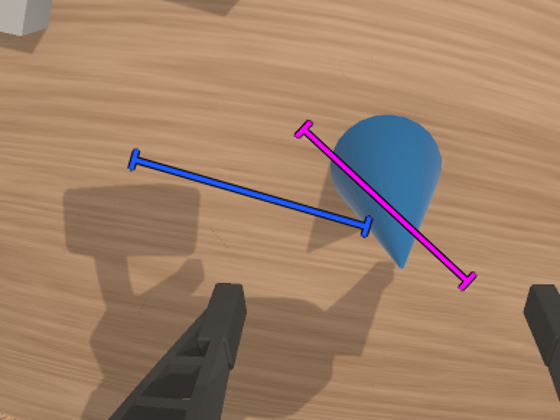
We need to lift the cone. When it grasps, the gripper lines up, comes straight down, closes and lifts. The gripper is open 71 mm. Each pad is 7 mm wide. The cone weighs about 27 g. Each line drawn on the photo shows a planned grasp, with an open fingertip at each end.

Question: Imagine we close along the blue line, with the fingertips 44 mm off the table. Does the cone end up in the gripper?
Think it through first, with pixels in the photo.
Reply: Open fingertips: [133, 159] and [366, 226]
Way in: a finger hits the cone at [397, 261].
Answer: No.
